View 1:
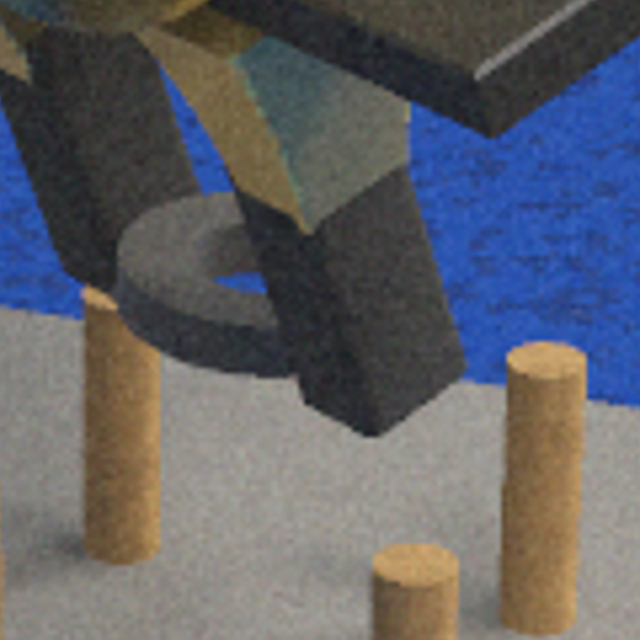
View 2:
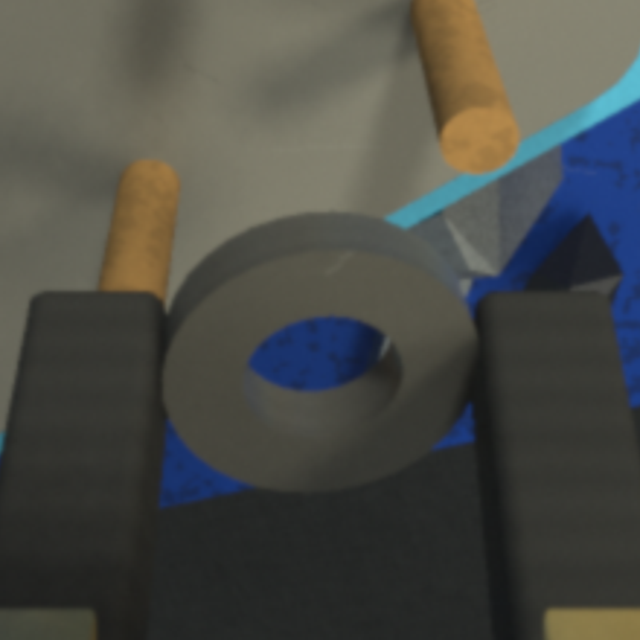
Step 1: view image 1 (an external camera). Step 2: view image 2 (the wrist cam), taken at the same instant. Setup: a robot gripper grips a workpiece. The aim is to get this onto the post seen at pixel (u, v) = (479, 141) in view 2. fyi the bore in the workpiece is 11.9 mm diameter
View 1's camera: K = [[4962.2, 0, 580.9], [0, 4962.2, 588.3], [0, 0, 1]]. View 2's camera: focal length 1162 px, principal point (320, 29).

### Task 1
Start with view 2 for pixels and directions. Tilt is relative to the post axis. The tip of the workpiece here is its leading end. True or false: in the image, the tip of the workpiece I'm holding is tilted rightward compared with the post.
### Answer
False
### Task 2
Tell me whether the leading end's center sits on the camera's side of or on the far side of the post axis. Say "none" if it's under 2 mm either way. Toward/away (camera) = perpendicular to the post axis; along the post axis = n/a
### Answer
far side
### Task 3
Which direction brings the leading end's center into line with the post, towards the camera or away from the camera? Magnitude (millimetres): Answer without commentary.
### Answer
towards, 2.5 mm
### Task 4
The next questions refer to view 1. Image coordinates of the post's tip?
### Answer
(415, 563)
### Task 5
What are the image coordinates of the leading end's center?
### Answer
(257, 309)
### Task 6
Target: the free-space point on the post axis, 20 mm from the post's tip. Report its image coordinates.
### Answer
(421, 348)
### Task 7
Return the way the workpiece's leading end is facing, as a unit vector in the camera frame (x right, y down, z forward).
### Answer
[-0.09, 0.85, 0.52]
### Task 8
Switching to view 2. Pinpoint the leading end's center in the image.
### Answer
(316, 333)
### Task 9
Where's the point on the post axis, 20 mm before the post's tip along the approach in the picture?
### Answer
(521, 287)
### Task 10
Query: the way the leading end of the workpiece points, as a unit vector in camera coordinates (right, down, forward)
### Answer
[-0.11, -0.46, 0.88]
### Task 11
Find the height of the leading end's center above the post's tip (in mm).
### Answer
19.0 mm
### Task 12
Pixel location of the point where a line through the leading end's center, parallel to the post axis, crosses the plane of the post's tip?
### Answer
(309, 190)
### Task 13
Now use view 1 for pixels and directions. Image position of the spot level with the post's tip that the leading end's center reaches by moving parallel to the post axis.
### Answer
(255, 510)
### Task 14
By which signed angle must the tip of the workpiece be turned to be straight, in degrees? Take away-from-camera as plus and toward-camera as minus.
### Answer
-3°
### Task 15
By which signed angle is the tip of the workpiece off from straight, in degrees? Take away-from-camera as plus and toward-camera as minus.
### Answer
+3°
